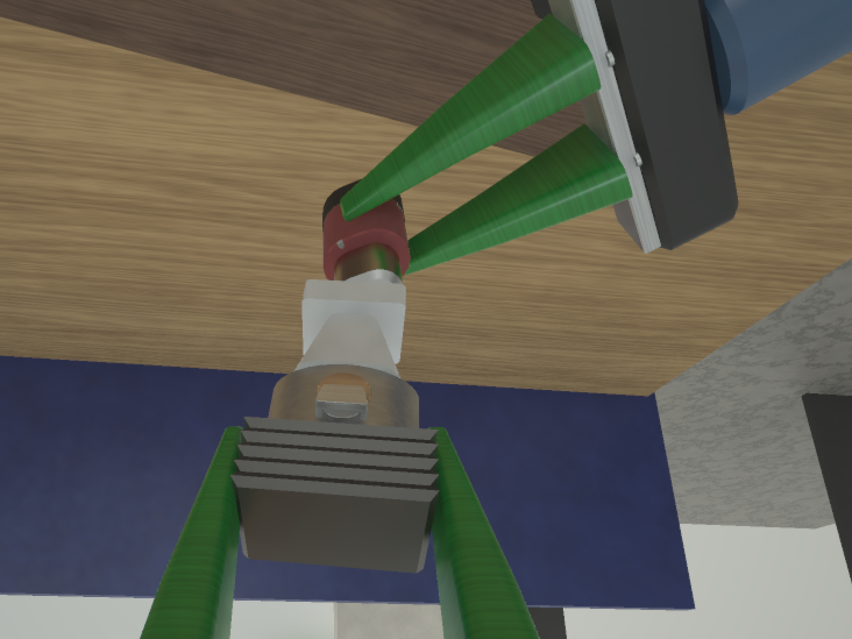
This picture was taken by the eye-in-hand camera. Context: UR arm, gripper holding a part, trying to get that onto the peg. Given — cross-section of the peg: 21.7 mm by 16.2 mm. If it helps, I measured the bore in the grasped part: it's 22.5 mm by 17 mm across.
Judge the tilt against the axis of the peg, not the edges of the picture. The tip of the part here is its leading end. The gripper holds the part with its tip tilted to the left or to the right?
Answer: The tip is tilted to the right.

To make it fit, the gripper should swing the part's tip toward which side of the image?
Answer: Left

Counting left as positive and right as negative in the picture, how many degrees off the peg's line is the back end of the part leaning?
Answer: 5.7°

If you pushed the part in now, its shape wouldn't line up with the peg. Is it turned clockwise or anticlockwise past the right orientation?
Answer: It's turned clockwise past it.

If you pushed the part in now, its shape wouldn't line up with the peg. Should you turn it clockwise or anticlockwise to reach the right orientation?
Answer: Turn it anticlockwise.

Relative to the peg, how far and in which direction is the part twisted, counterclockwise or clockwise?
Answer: It's twisted 22.6° clockwise.

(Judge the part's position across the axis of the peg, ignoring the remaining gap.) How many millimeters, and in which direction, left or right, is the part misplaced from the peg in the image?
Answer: 5 mm, left

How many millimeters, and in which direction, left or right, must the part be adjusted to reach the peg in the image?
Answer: 5 mm, right

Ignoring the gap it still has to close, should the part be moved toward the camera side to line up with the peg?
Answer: No
